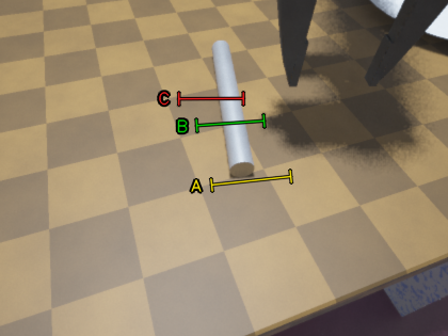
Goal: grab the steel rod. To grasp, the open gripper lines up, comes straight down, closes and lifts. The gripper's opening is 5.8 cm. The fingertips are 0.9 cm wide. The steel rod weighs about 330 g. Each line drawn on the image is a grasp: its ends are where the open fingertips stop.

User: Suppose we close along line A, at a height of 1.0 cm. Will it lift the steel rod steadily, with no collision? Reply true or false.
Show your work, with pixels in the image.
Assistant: Open fingertips: [211, 184] and [290, 176]
Way in: clear.
Between the pads: nothing. They close 0.6 cm to the side of it.
Answer: false
